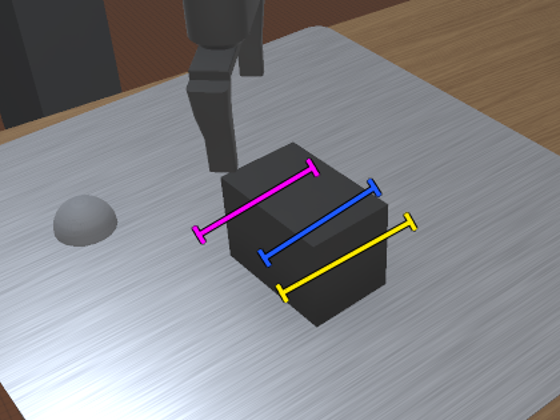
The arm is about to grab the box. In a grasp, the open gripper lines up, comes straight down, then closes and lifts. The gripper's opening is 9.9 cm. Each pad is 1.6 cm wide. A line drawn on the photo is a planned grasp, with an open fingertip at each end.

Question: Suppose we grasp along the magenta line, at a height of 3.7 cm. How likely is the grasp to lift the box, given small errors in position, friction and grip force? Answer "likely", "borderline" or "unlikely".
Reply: likely
